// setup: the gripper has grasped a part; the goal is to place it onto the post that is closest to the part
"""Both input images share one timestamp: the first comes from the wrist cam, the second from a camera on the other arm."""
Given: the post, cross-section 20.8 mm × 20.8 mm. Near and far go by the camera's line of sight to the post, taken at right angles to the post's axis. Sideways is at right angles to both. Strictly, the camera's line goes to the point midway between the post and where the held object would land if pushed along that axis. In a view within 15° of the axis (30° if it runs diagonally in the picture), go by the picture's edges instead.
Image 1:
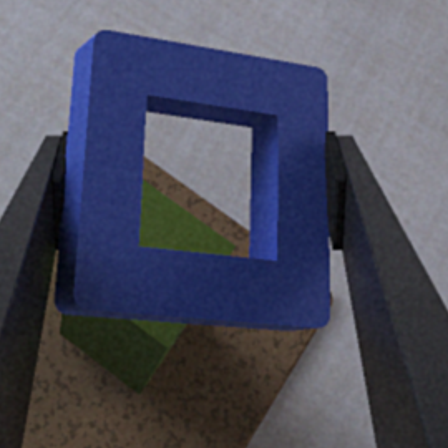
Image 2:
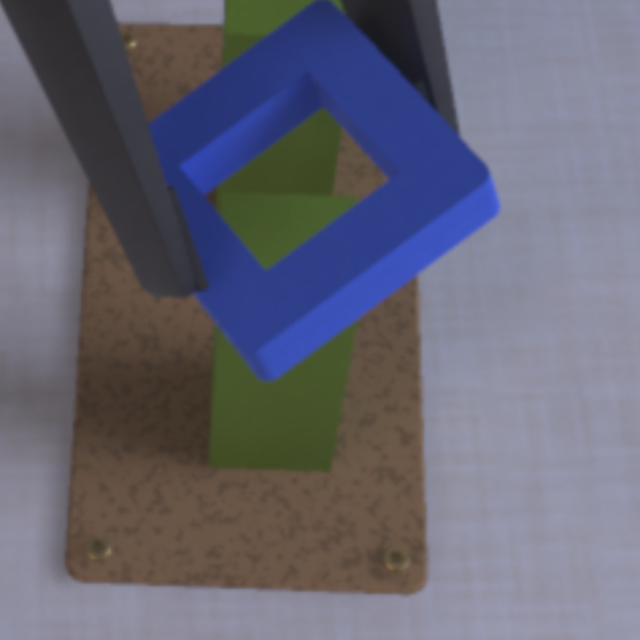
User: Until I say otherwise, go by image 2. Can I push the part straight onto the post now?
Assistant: No. Tilt the part's upper end 17° right and 6° farther from the camera, pivoting on its bottom. Roll it 34° clockwise, as seen from its upper end. Shift the part 1 mm left and 6 mm farther from the camera. Then guide it straight on.
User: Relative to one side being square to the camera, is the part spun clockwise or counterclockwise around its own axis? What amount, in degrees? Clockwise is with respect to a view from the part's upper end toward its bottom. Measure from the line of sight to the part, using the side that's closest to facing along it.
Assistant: 12° counterclockwise
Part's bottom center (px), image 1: (186, 187)
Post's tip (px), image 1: (152, 259)
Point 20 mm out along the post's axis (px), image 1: (165, 226)
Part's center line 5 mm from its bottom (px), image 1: (200, 182)
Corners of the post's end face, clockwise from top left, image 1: (139, 176), (235, 246), (167, 347), (67, 272)
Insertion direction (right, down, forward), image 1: [-0.13, 0.49, 0.86]
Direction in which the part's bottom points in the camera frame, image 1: [-0.41, 0.35, 0.84]
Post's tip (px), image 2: (289, 251)
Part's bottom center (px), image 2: (303, 202)
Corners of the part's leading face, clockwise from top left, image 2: (115, 196), (339, 30), (506, 209), (265, 387)
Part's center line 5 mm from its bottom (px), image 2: (295, 184)
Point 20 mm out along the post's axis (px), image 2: (298, 175)
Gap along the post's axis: 22 mm
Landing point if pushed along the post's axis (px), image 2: (293, 287)
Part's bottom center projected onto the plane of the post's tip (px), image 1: (170, 227)
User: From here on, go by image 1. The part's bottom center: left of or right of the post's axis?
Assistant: Right
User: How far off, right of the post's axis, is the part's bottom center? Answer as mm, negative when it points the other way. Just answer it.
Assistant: 1
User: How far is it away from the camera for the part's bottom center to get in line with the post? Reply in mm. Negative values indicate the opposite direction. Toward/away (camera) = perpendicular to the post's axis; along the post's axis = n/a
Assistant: -6
